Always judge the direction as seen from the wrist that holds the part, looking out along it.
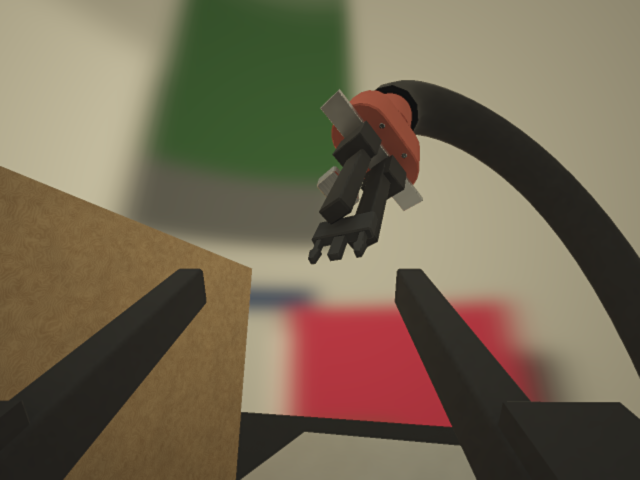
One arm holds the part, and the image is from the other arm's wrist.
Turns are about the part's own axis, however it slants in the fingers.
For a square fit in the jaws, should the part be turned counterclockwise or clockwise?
clockwise
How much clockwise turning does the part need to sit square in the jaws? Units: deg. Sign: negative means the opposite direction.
19
